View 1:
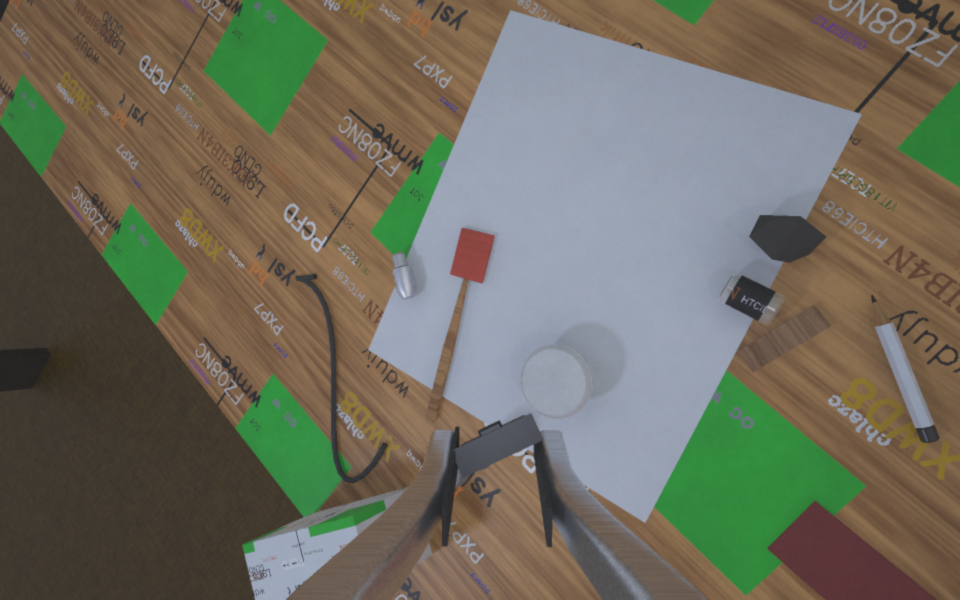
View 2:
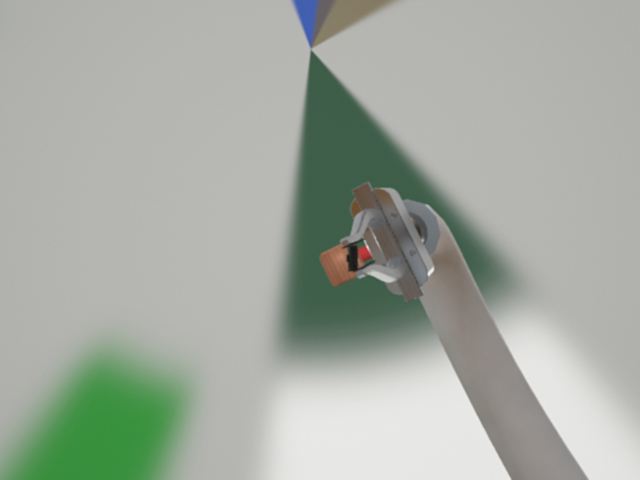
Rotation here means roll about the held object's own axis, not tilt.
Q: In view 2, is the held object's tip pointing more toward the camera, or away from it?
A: Toward
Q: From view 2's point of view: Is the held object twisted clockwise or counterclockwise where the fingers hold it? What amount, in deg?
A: Clockwise, 25 degrees
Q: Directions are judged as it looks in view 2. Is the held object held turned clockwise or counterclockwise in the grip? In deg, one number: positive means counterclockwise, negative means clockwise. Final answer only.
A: -25
